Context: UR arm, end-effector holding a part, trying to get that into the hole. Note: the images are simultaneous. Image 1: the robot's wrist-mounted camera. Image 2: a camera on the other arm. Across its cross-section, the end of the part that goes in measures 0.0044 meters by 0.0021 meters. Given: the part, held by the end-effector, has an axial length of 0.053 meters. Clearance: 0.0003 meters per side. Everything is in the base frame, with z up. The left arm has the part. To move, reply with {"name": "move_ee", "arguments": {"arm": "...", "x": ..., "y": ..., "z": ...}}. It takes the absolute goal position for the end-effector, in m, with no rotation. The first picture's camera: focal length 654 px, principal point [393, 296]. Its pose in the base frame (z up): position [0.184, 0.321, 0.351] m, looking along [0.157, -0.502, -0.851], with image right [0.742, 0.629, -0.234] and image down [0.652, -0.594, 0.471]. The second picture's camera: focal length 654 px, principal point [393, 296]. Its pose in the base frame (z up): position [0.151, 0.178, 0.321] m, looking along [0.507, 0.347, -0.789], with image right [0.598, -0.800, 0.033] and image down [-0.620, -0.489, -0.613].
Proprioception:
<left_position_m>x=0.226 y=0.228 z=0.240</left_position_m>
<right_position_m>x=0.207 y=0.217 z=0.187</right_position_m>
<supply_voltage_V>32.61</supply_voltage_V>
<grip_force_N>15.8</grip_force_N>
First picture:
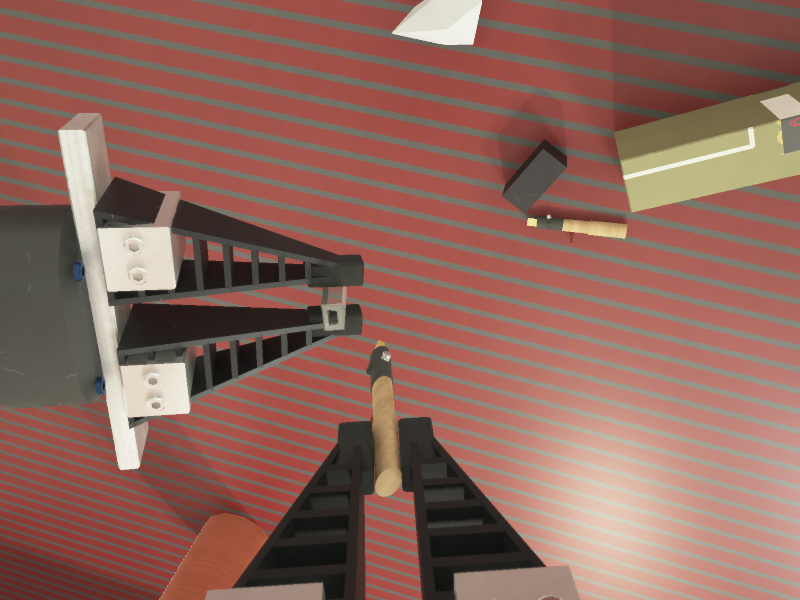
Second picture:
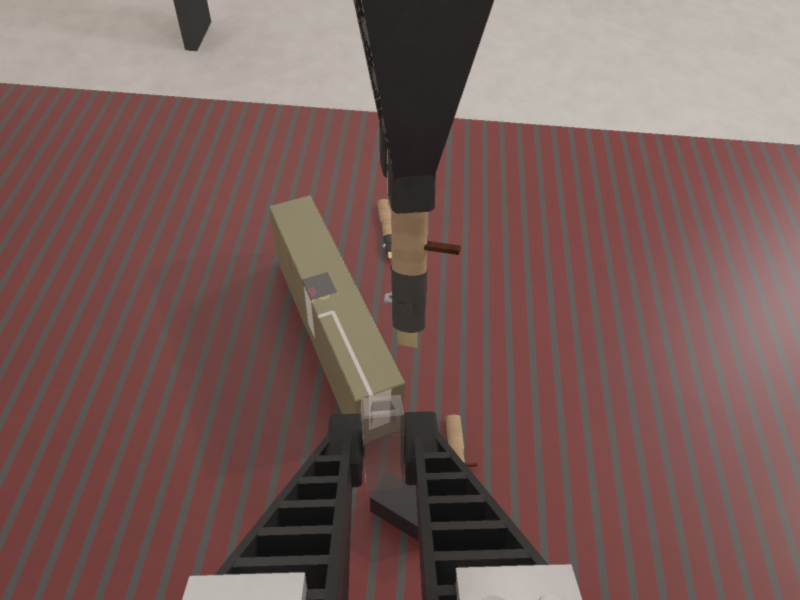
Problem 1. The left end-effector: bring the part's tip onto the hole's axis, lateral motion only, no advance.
{"name": "move_ee", "arguments": {"arm": "left", "x": 0.212, "y": 0.225, "z": 0.243}}

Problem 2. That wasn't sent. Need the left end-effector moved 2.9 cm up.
{"name": "move_ee", "arguments": {"arm": "left", "x": 0.226, "y": 0.228, "z": 0.269}}
